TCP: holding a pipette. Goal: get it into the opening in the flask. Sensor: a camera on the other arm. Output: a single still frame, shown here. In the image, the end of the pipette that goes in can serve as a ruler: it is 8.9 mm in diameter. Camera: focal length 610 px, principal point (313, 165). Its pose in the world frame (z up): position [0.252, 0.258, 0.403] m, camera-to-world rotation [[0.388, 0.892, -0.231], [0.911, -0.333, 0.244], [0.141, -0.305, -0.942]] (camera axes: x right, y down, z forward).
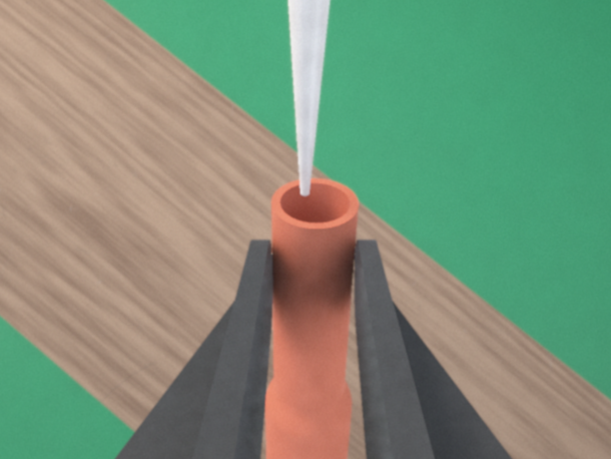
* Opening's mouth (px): (315, 202)
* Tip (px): (304, 193)
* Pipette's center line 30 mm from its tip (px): (307, 52)
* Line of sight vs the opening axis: 55 degrees
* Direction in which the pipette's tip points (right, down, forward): [-0.02, 0.85, 0.52]
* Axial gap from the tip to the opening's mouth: 2 mm
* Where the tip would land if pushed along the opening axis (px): (304, 201)
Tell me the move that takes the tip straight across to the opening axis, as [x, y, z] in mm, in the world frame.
[0.9, 1.9, 0.3]
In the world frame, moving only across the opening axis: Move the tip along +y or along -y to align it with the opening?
+y
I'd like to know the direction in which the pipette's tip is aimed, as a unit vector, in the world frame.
[0.63, -0.18, -0.76]
